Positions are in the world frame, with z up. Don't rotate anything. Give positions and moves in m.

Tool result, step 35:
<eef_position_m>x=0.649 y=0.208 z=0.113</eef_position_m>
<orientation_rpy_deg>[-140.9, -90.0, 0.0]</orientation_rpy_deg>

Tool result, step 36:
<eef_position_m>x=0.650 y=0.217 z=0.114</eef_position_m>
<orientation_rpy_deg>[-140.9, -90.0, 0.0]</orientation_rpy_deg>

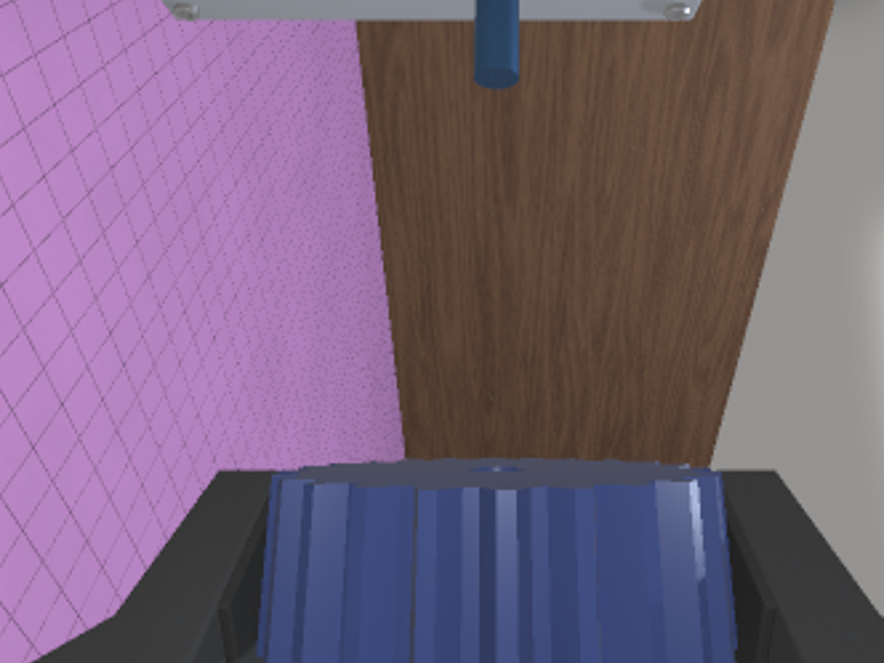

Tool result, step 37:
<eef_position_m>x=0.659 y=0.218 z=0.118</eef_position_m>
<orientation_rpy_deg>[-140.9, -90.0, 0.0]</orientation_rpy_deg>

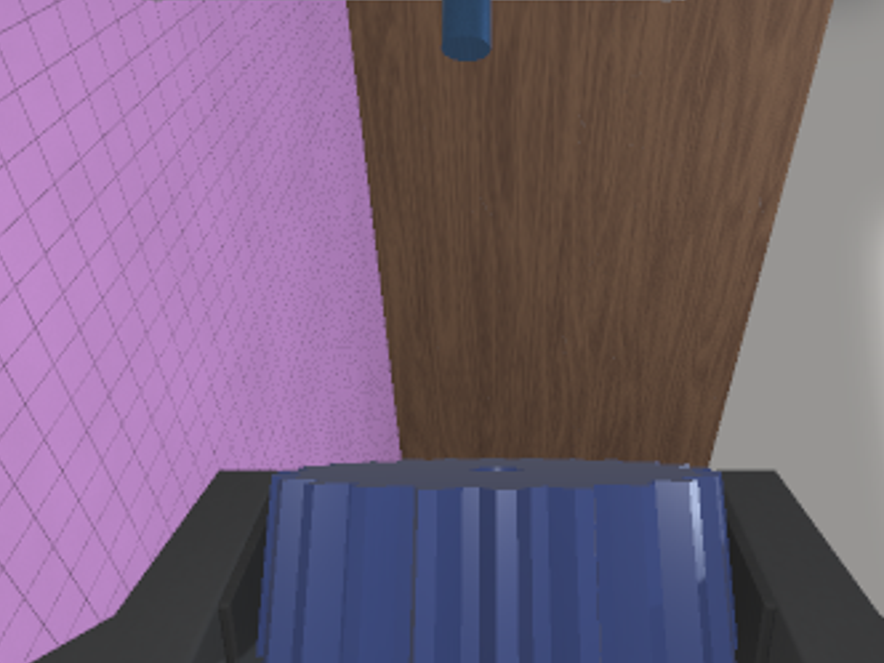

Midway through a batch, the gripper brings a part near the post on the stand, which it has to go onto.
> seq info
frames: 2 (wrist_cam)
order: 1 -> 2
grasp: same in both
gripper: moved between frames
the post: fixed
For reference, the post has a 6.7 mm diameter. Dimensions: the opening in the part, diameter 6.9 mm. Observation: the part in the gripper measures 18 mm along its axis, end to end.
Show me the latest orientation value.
[-140.9, -90.0, 0.0]
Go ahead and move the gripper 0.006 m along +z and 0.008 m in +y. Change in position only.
x=0.000 y=0.008 z=0.006
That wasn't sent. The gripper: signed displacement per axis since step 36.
x=0.009 y=0.001 z=0.004
